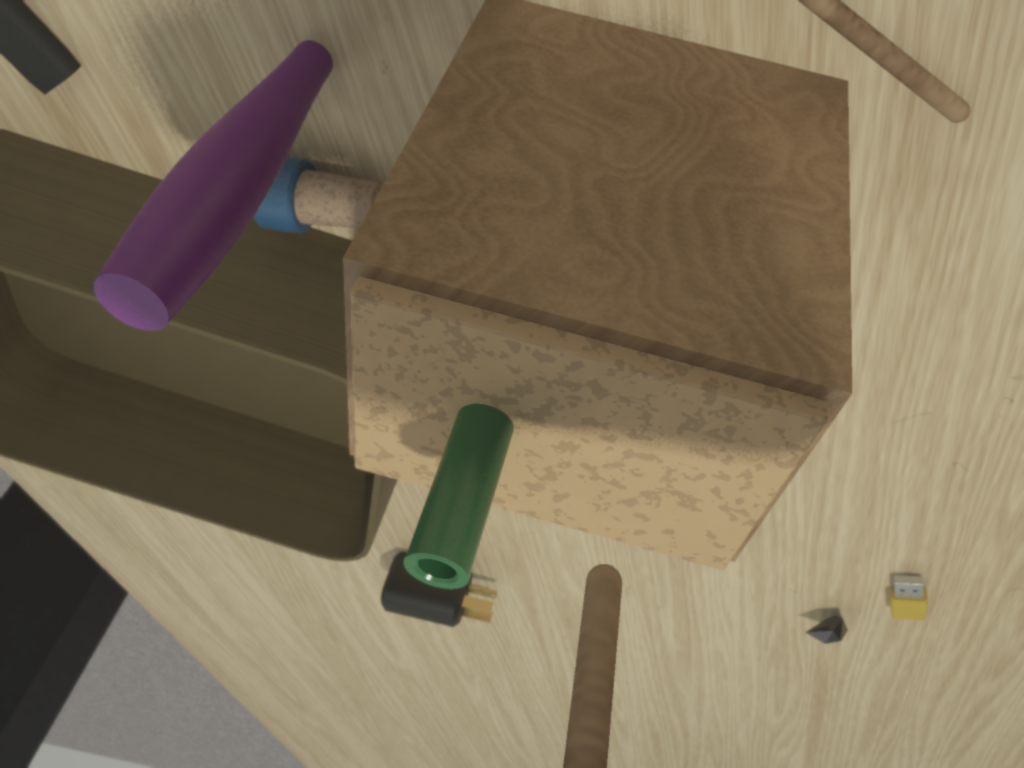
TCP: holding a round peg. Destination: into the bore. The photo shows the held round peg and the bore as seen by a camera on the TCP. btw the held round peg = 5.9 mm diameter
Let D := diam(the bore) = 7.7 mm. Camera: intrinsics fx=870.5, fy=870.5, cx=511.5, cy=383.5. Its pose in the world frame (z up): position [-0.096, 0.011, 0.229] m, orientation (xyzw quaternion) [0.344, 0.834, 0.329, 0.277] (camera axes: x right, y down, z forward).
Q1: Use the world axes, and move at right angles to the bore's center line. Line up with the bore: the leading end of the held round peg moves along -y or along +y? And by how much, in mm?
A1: -y, 11 mm
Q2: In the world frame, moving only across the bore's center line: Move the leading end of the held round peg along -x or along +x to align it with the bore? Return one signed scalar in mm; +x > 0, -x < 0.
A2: 36
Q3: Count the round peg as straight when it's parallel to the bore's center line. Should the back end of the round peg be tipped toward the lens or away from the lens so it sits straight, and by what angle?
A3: Away from the lens, 9.7°
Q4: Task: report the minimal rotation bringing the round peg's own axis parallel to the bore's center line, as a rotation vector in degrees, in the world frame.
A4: [-3, 10, 0]
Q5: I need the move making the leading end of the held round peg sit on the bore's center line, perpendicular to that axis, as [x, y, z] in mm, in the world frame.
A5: [35.7, -11.5, 0.0]
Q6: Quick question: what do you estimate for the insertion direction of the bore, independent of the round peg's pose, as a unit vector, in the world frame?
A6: [0.00, 0.00, -1.00]
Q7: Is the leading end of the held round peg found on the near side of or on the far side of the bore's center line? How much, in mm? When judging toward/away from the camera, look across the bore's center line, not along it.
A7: Near side, 24 mm
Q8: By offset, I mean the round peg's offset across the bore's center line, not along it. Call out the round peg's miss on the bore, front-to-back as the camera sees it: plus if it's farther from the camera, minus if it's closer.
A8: -24 mm
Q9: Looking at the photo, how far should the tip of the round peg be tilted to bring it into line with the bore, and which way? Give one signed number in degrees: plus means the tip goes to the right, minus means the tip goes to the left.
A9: 2.9°
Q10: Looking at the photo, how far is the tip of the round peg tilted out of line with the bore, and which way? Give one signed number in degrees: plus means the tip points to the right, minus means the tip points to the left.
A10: -2.9°
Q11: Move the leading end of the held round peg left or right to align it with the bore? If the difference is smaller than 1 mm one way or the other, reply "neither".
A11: Left
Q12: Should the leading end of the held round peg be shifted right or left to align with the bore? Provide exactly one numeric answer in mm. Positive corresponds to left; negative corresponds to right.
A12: 29
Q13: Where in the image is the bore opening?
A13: (436, 571)
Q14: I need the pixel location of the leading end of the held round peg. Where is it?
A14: (605, 568)
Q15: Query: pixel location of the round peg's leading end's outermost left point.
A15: (597, 566)
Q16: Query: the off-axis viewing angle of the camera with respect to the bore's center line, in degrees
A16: 64.0°
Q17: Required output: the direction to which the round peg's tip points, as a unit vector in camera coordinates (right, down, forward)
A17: [0.16, -0.64, 0.75]
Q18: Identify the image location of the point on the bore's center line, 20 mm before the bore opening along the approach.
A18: (402, 671)
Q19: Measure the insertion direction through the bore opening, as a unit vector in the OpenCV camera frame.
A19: [0.24, -0.74, 0.63]
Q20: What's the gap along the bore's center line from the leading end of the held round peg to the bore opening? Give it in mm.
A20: 3 mm
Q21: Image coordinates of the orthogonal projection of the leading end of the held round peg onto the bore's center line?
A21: (431, 586)
